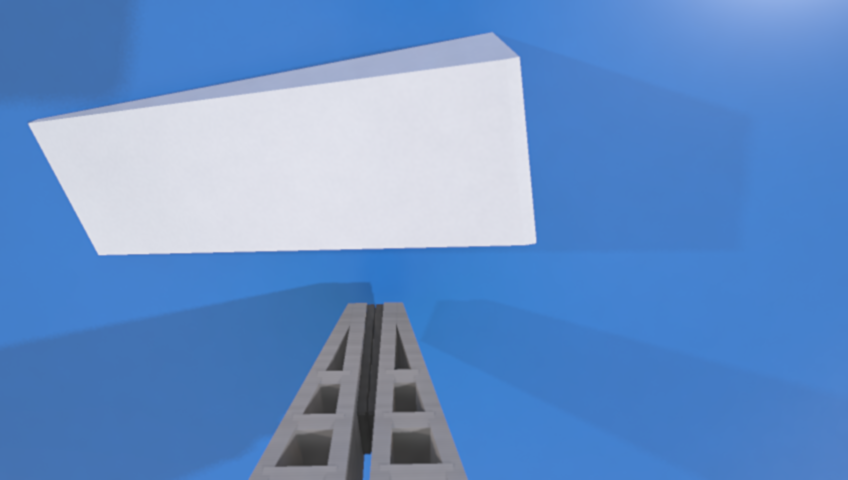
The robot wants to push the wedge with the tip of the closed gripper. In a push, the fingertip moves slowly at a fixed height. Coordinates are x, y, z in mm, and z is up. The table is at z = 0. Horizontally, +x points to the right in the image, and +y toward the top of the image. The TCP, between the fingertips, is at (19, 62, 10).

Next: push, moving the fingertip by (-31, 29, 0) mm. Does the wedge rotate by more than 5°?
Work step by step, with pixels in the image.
The push goes from (377, 324) to (220, 211).
In the image, it goes mostly left.
The center of mass is at (333, 155).
The push's line passes below the center of mass.
Pushing left, below the center of mass, turns it clockwise.
Answer: Yes.
